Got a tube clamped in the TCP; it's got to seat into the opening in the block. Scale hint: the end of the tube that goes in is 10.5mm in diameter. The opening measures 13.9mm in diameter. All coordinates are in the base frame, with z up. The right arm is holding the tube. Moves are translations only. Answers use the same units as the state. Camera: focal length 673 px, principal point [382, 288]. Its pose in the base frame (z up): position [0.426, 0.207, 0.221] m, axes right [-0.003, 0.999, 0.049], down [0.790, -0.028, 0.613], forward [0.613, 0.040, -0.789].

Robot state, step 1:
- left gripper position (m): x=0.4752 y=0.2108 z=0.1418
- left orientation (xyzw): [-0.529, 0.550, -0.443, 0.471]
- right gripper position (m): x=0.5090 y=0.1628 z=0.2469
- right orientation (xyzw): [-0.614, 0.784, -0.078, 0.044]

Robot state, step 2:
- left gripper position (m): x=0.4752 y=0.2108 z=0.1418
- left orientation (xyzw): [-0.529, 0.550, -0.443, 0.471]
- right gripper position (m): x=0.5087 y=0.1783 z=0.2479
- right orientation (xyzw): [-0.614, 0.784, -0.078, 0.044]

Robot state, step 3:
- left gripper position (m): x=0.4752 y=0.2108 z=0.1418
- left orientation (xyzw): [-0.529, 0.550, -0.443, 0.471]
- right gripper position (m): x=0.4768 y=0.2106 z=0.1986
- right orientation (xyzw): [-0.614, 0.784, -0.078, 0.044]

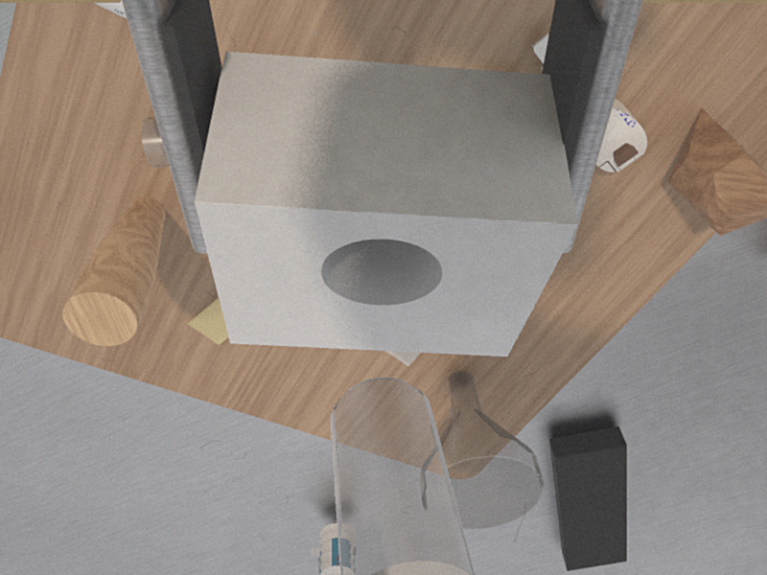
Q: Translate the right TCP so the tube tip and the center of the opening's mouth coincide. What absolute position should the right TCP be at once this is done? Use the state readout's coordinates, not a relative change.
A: x=0.4696 y=0.2114 z=0.1841
